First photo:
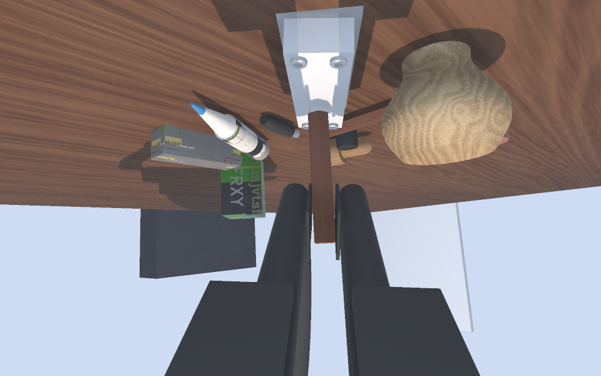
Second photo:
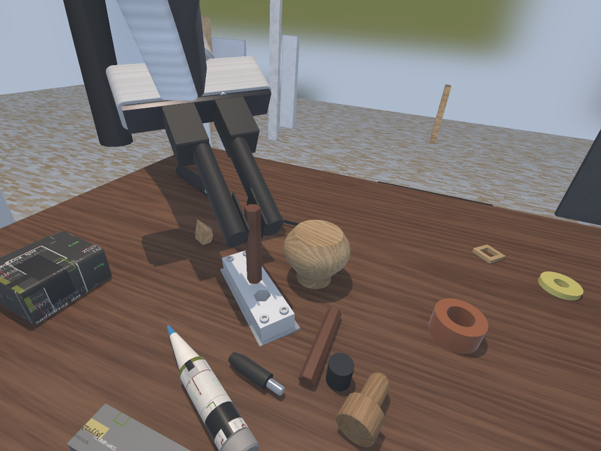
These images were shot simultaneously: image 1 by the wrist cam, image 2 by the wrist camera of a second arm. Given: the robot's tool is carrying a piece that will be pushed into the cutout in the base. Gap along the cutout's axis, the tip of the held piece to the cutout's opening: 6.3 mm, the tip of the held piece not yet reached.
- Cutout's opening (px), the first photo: [319, 111]
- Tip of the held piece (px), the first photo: [317, 114]
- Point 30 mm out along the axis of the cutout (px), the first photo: [318, 166]
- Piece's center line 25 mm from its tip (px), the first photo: [320, 163]
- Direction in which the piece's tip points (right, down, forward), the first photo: [-0.04, -0.99, 0.17]
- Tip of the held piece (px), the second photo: [254, 279]
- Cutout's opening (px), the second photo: [262, 295]
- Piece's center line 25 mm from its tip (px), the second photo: [253, 253]
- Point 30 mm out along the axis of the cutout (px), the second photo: [258, 265]
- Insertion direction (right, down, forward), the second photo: [0.01, 0.83, 0.56]
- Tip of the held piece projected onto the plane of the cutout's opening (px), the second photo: [255, 285]
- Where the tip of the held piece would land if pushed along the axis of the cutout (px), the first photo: [318, 102]
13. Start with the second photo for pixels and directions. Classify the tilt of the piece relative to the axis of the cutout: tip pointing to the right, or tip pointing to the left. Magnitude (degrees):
Left, 4 degrees
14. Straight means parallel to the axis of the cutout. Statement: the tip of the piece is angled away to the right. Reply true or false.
false
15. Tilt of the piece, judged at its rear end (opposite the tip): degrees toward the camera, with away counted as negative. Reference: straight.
-2°
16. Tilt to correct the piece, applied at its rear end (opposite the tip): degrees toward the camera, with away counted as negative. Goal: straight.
2°
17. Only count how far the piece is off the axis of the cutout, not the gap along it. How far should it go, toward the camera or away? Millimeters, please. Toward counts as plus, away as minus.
+11.3 mm
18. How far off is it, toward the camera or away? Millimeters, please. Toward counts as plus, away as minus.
-11.3 mm
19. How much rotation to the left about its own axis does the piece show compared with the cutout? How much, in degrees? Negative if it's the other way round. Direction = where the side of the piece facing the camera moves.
0
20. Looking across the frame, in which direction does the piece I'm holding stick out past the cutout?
To the left.
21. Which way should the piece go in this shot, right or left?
It should go right.
